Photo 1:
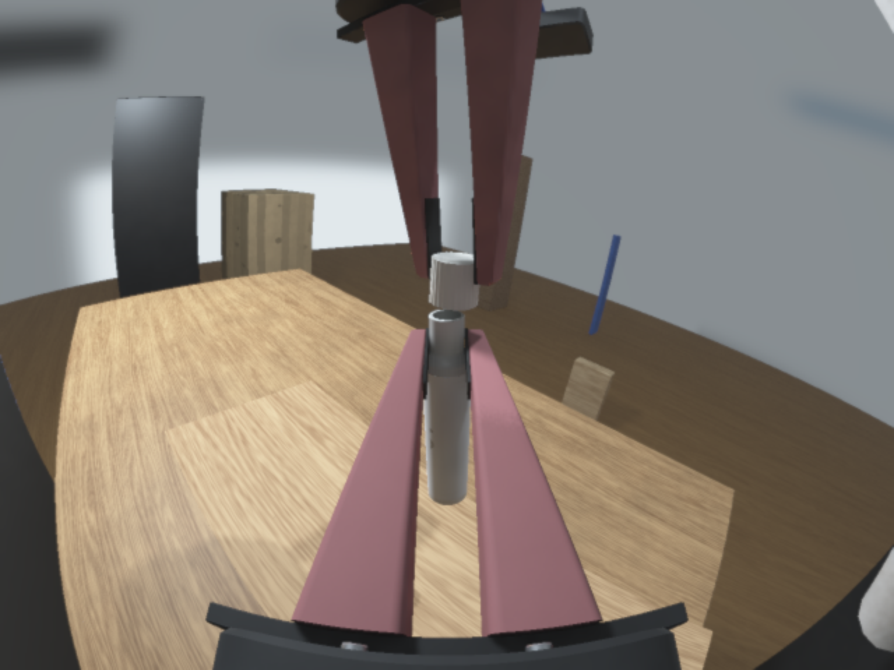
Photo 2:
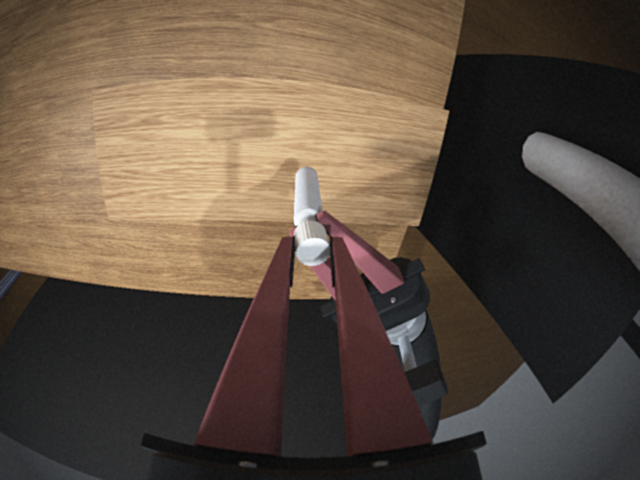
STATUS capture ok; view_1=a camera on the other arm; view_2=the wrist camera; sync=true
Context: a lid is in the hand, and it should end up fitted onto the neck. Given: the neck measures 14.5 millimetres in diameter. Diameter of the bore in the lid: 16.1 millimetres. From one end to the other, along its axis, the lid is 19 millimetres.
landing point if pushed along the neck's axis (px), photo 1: (453, 311)
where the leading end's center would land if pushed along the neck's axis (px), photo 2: (309, 230)
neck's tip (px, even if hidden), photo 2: (309, 237)
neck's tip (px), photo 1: (446, 314)
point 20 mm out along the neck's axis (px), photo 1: (446, 267)
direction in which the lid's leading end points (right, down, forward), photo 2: [-0.14, -0.58, 0.80]
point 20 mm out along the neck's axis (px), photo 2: (311, 256)
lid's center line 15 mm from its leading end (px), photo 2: (312, 248)
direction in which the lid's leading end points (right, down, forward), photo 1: [-0.06, 0.90, 0.43]

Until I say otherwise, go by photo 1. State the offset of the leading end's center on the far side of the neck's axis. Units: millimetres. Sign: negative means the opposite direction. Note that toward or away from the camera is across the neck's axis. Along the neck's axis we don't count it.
4.7
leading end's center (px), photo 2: (309, 234)
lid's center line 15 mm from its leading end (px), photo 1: (456, 267)

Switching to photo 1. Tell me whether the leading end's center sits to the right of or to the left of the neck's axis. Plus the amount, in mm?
right, 2.9 mm

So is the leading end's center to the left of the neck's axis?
no
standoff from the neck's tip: 4.2 mm
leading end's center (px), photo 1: (453, 301)

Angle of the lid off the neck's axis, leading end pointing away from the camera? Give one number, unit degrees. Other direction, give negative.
2
